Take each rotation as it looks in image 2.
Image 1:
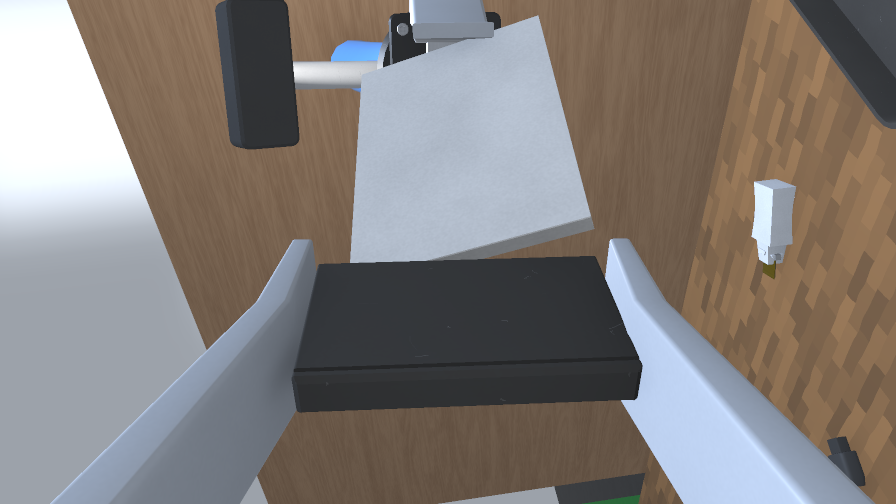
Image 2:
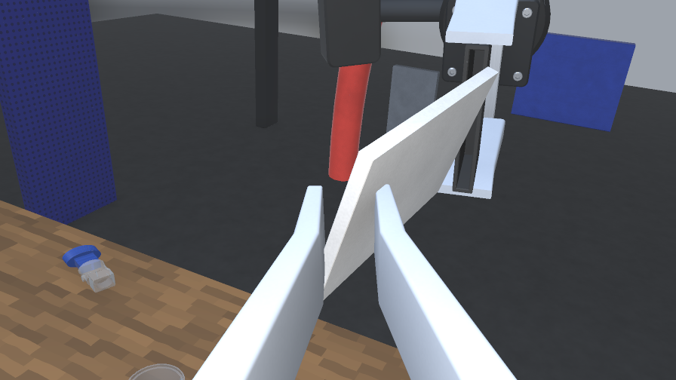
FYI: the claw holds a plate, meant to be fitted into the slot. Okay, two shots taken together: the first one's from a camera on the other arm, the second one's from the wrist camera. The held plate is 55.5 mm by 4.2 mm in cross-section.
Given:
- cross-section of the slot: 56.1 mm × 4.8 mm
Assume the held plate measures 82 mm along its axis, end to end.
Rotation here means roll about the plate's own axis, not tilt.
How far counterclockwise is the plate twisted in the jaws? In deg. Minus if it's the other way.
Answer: -20

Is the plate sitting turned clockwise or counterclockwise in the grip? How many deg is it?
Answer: 20° clockwise
